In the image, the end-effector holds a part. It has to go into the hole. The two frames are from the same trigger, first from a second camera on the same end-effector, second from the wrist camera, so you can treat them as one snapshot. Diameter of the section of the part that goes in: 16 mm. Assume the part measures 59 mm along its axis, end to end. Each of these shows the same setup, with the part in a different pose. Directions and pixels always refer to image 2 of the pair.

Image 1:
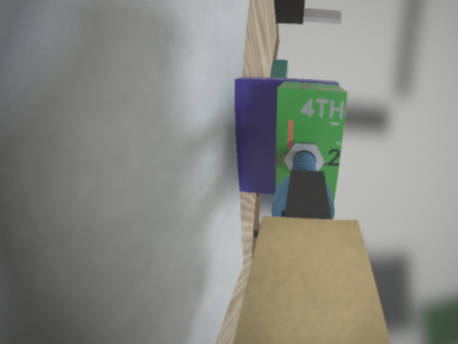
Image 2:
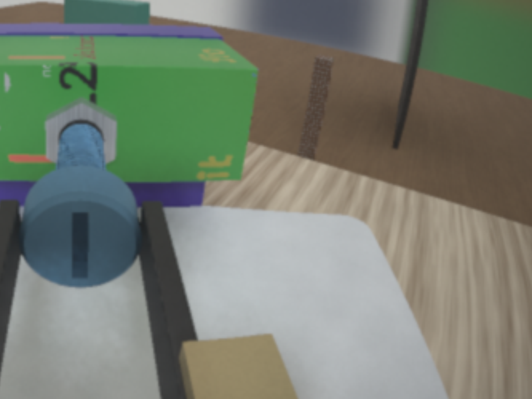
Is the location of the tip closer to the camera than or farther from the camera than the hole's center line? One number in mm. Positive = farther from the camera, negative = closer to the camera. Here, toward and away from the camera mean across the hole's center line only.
0.0

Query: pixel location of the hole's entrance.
(81, 140)

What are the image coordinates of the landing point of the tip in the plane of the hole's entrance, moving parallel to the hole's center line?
(81, 140)

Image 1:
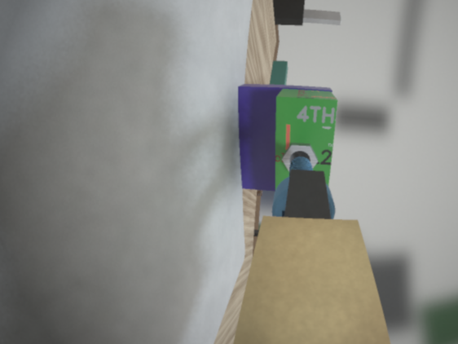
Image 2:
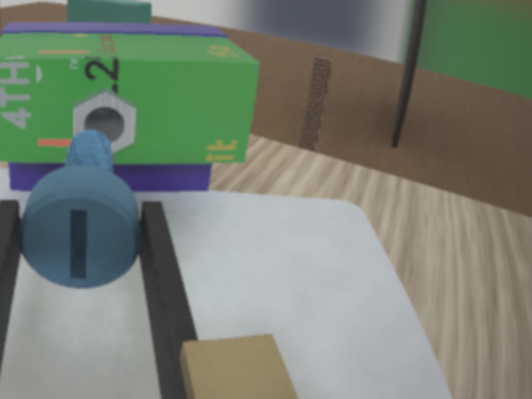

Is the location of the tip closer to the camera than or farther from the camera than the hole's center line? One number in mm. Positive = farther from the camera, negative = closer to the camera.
-1.4

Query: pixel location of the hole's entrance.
(104, 125)

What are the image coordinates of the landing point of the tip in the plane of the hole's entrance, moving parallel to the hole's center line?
(89, 123)
